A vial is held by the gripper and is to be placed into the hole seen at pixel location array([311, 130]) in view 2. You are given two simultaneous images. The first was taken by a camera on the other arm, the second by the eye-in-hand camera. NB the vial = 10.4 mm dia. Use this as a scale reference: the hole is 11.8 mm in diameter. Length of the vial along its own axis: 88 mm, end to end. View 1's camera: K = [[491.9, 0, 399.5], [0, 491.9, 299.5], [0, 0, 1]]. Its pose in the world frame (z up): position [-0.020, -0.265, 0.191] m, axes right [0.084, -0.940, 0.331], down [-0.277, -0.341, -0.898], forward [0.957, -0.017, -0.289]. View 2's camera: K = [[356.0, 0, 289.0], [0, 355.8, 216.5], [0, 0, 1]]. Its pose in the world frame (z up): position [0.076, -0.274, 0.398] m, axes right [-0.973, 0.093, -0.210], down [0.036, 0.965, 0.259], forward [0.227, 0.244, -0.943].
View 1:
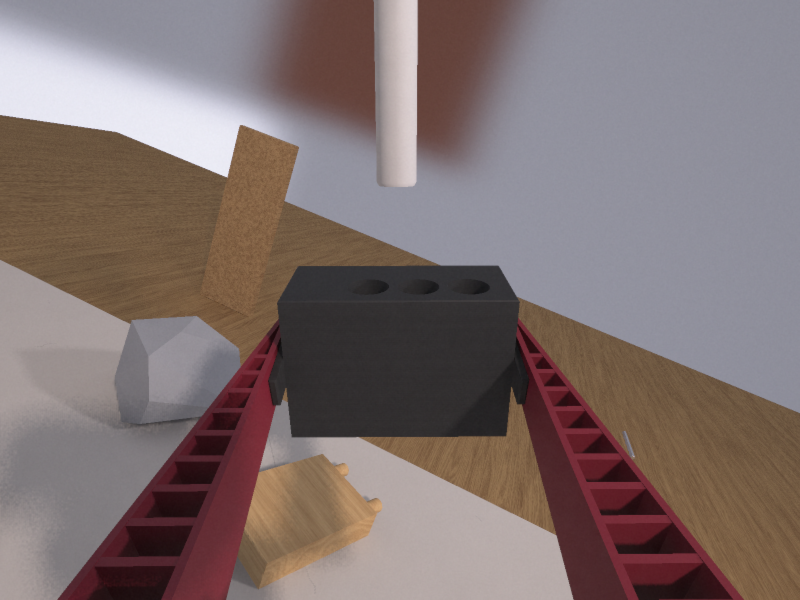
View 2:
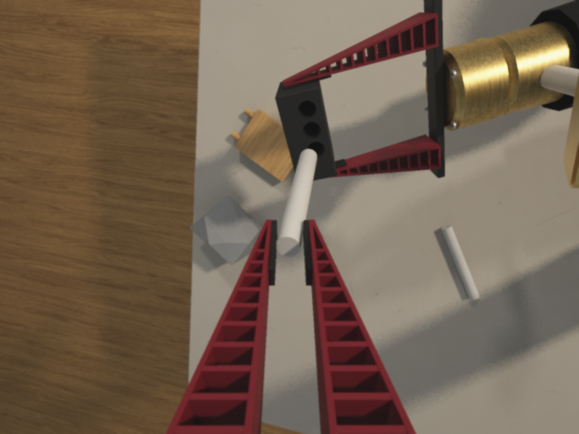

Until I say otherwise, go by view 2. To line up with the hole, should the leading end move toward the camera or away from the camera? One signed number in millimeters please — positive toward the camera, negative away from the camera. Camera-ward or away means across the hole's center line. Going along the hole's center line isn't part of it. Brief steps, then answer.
View 2: leading end at (308, 156), hole at (311, 130)
View 1: leading end at (396, 185), hole at (418, 286)
Let g be the gap along the axis, d the offset away from view 2's camera, and s the offset to the right in view 2
s ≈ -1.7 mm
In view 2 it looks 15.3 mm out along the axis: 0.34 g + 0.94 d + 0.01 s = 15.3
In view 1 it looks 26.5 mm out along the axis: 0.93 g + 0.07 d - 0.36 s = 26.5
Solving: g = 27.4 mm, d = 6.4 mm
Final answer: 6.4
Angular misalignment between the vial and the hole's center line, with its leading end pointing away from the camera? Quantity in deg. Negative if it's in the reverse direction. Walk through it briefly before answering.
If it were straight, the vial would be seen about 24° from end-on
It's seen about 25° from end-on
Its back end leans 25 - 24 = 1° away from the camera, so its leading end points toward the camera
Final answer: -1
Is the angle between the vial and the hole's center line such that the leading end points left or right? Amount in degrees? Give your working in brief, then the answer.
Leading end at (308, 156)
50 mm back along its center line: (298, 199)
If it were straight, that would be at (307, 197)
The difference has a component of 9.1 px left
At about 2.02 px/mm, that's 9.1 / 2.02 = 4.5 mm
Its back end leans asin(4.5 / 50) = 5° that way, so its leading end points right
Final answer: Right, 5 degrees
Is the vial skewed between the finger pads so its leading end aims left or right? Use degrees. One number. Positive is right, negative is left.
8
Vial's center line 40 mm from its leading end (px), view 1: (395, 14)
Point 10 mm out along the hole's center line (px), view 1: (418, 252)
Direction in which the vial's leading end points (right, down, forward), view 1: [0.00, 0.95, 0.30]
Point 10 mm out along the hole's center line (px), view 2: (311, 135)
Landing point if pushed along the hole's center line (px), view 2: (309, 139)
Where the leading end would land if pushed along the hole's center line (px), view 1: (397, 282)
